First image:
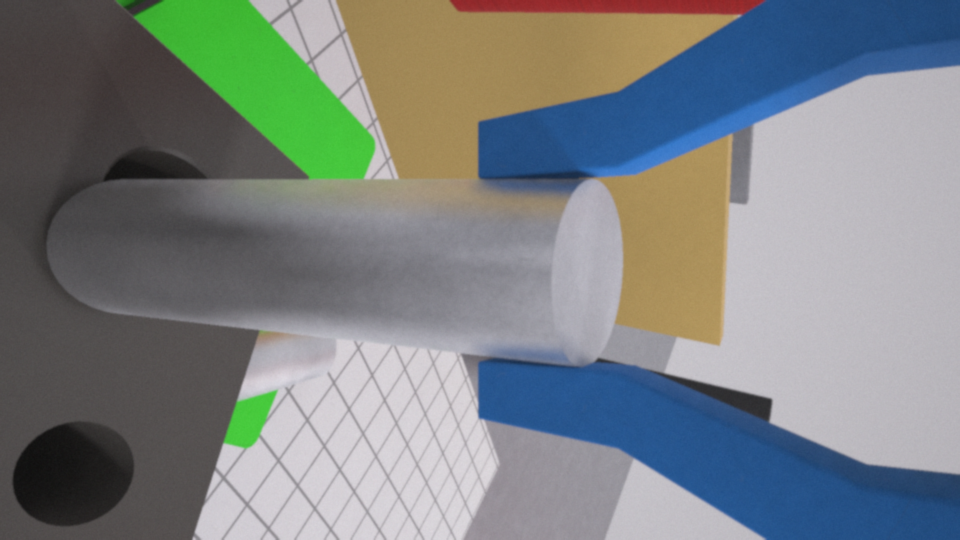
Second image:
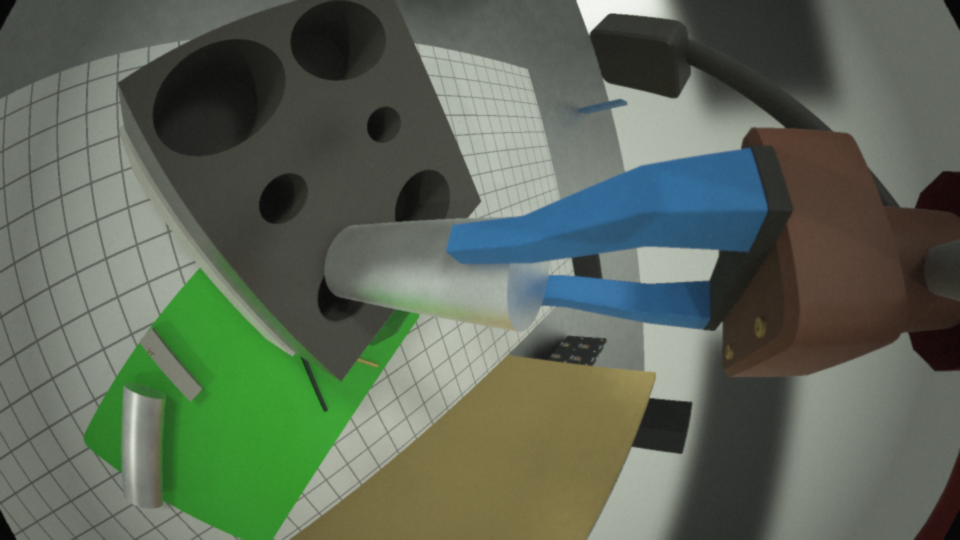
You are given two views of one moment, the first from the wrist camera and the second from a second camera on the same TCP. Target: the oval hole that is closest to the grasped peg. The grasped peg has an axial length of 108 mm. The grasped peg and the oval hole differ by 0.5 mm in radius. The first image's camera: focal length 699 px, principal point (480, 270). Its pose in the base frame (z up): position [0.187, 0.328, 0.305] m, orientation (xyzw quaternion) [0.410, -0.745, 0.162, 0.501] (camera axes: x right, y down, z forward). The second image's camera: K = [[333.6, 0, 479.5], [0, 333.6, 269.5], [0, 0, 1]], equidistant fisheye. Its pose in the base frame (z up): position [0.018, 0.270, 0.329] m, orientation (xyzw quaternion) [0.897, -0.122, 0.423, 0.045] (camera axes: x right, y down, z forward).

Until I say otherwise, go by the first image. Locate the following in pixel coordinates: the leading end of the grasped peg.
(135, 247)
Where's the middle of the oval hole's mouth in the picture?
(176, 221)
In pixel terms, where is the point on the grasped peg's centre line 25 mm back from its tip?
(216, 251)
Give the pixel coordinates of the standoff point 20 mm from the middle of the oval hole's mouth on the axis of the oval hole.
(238, 222)
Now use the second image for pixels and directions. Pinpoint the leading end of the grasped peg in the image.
(350, 260)
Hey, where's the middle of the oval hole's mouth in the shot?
(347, 287)
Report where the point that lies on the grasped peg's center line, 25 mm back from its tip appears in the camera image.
(377, 262)
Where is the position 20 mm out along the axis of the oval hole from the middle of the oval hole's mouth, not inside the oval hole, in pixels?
(368, 292)
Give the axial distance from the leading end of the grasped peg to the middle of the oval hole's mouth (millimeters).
2.3
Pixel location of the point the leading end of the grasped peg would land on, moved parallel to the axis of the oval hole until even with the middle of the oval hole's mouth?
(347, 260)
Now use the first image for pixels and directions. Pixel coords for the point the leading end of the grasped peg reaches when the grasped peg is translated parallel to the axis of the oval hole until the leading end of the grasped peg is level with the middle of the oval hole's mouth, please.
(127, 246)
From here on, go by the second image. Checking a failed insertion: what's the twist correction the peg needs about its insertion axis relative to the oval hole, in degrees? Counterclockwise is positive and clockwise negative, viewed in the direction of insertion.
-23°
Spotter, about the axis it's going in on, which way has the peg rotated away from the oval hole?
Counterclockwise
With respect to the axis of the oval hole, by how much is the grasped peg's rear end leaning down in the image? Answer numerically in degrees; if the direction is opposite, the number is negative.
-1
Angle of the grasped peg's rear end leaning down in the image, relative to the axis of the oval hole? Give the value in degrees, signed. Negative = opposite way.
-1
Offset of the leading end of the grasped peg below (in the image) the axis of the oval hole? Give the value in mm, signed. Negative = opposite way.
-15.0
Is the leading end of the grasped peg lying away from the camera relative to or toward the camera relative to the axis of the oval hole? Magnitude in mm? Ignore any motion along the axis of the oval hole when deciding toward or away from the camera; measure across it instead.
2.8 mm toward
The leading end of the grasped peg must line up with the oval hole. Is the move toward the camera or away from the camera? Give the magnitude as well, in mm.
2.8 mm away
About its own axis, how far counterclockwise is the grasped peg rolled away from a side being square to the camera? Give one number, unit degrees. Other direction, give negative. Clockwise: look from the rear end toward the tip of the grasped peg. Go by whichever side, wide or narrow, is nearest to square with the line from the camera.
-21
